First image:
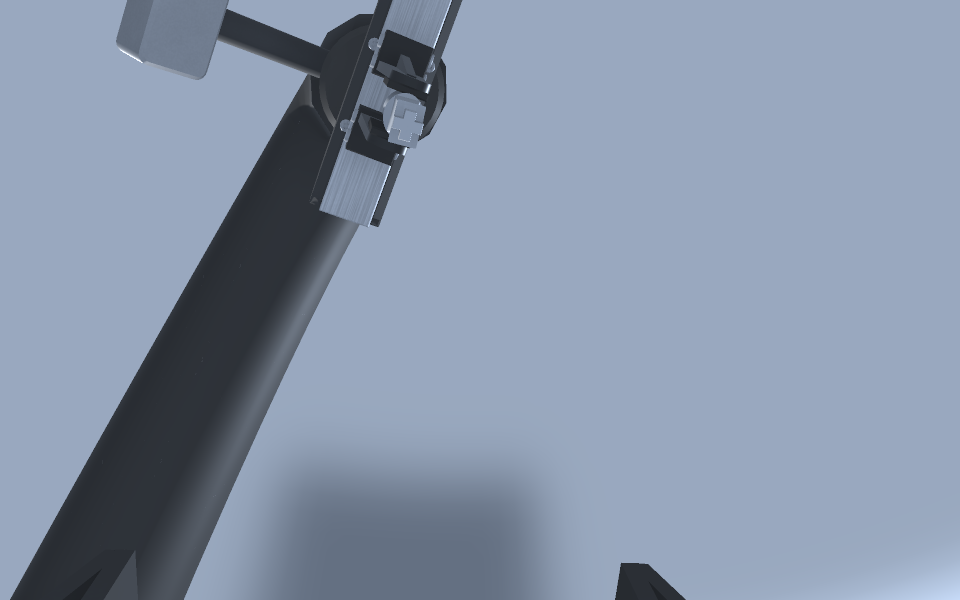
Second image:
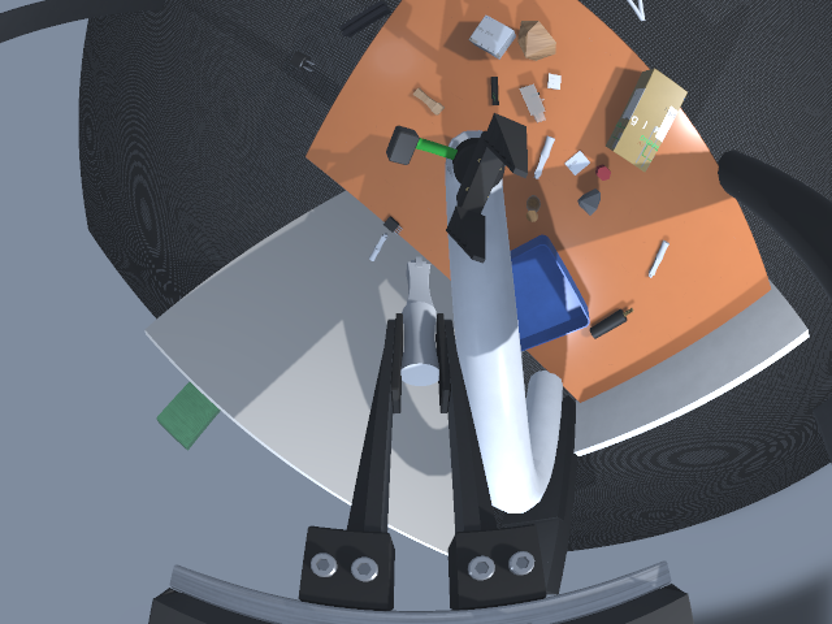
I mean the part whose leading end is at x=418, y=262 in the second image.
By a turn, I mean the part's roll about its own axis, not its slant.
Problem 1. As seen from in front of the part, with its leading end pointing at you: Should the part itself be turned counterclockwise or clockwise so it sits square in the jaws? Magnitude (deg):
6° clockwise
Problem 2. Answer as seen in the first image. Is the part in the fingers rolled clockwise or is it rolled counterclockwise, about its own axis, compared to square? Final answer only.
counterclockwise
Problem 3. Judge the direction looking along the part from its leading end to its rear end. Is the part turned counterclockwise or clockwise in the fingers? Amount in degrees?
6° counterclockwise
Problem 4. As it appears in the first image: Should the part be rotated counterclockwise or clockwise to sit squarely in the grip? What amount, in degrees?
6° clockwise
